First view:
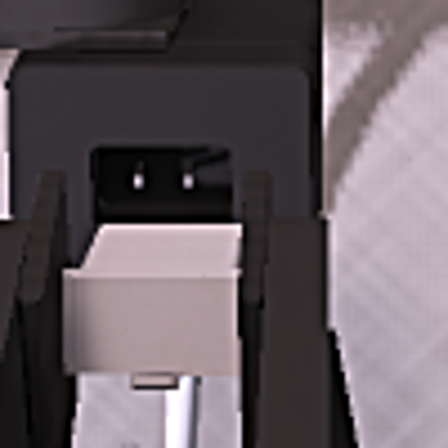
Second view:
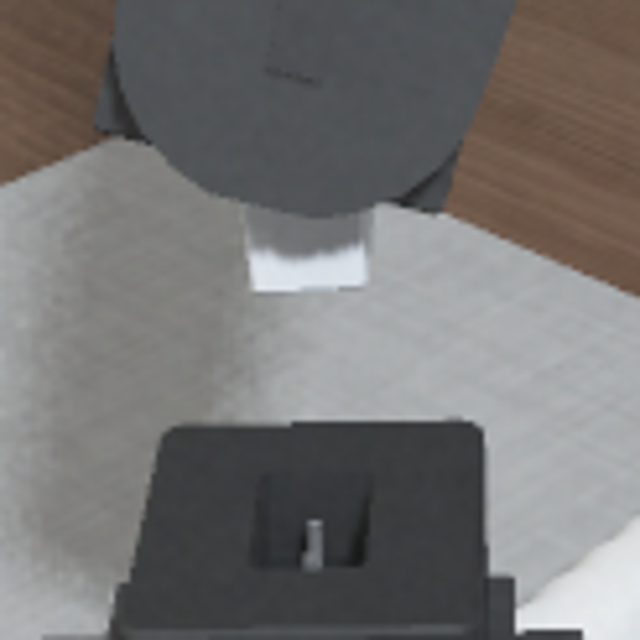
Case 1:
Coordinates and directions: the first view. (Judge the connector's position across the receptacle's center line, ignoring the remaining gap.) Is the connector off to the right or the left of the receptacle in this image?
The right
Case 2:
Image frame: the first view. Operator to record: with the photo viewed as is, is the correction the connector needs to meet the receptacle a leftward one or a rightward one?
Leftward
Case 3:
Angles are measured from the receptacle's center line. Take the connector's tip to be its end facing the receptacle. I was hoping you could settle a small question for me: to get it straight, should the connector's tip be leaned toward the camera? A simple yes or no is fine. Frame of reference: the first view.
Yes
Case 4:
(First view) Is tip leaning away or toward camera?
away
